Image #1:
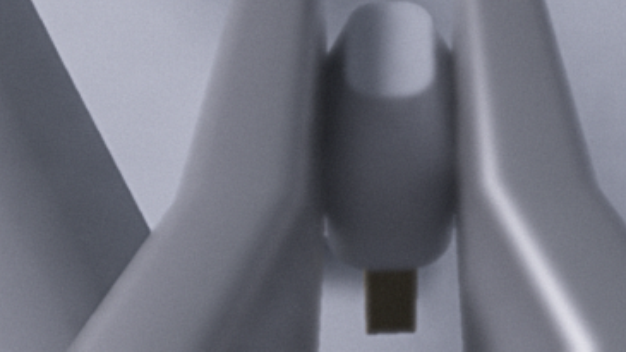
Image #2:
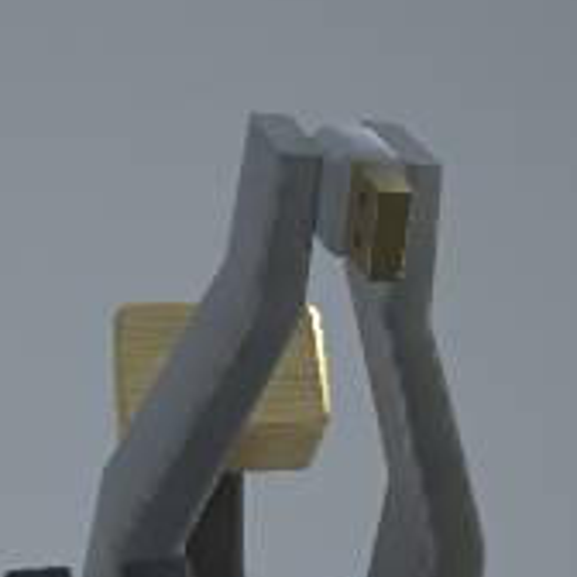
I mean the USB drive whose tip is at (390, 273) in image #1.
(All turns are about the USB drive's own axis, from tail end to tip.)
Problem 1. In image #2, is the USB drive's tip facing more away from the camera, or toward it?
toward
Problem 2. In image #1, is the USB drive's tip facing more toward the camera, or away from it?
away
